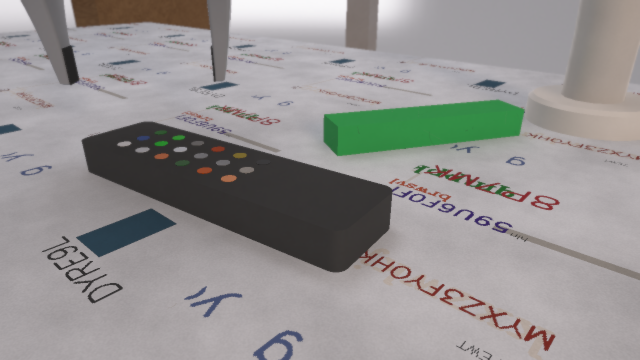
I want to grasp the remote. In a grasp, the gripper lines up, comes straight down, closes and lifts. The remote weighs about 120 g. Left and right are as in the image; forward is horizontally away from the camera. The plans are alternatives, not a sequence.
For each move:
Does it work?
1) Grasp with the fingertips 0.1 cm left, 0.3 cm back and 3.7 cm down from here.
No
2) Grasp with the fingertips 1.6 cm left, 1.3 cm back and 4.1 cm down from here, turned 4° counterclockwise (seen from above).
No
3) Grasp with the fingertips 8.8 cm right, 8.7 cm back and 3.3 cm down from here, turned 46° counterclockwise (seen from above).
Yes
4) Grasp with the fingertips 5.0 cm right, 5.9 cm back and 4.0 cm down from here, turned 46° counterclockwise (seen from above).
Yes
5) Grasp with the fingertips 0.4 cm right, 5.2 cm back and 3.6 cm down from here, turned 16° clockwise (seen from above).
No
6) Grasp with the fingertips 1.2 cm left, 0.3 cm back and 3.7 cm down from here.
No
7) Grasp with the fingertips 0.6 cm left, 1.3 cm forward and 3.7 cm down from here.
No
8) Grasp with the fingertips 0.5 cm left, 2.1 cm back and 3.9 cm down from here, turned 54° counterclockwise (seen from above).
Yes
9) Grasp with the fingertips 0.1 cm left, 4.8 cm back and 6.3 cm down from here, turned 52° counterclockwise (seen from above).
No
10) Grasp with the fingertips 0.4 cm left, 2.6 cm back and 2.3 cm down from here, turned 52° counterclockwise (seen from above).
No
